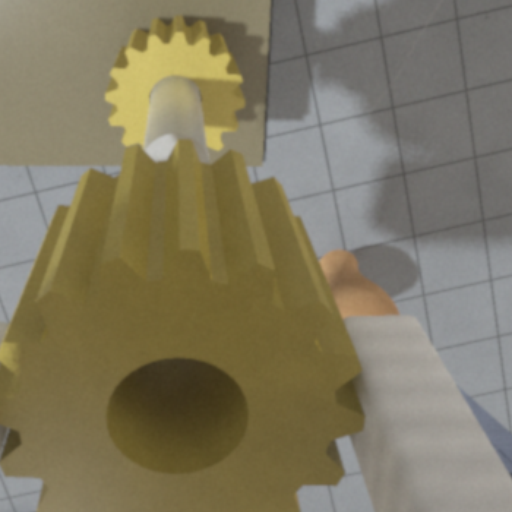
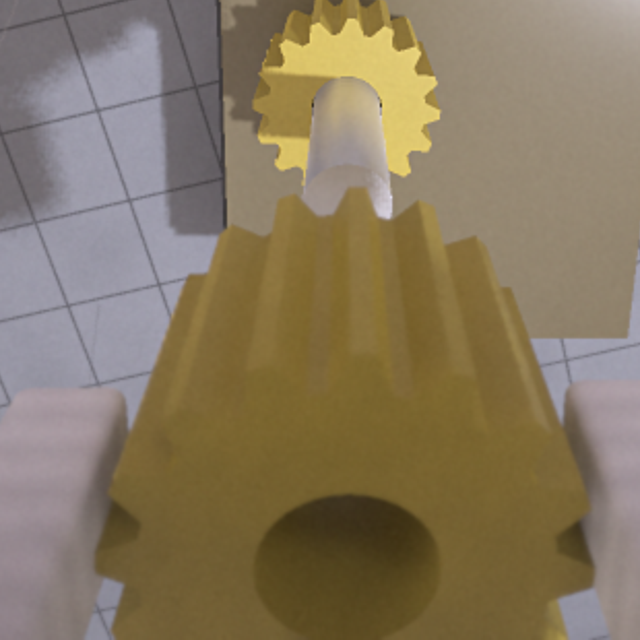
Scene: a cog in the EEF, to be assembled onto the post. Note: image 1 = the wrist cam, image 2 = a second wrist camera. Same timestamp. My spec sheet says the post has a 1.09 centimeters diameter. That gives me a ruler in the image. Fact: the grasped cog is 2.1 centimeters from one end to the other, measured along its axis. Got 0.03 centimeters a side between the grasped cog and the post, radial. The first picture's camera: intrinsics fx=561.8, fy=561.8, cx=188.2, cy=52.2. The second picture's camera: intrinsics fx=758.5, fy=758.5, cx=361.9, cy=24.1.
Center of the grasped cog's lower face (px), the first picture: (176,261)
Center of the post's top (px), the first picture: (175,165)
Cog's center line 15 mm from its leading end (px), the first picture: (177,360)
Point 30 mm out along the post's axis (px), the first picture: (175,283)
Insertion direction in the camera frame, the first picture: [-0.02, -0.24, 0.97]
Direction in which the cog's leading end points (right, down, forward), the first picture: [-0.02, -0.24, 0.97]
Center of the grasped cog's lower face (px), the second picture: (346,346)
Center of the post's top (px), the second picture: (347,206)
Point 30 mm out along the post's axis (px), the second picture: (348,379)
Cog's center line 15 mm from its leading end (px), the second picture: (347,489)
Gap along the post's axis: 25.9 mm
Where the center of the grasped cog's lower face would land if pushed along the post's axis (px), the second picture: (346,205)
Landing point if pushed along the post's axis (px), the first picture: (176,165)
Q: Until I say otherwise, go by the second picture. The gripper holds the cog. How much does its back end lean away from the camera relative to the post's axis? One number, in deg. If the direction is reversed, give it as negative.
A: 0
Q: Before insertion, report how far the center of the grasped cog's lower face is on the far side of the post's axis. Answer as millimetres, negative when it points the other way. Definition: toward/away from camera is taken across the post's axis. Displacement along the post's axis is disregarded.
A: 0.0
